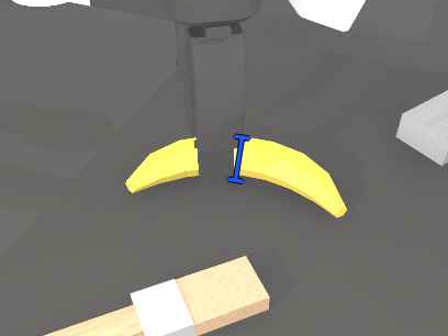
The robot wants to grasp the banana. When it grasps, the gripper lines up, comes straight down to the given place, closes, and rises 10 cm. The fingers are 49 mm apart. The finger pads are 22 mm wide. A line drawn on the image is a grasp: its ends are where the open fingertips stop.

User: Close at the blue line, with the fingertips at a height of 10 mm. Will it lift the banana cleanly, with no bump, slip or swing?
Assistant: Yes
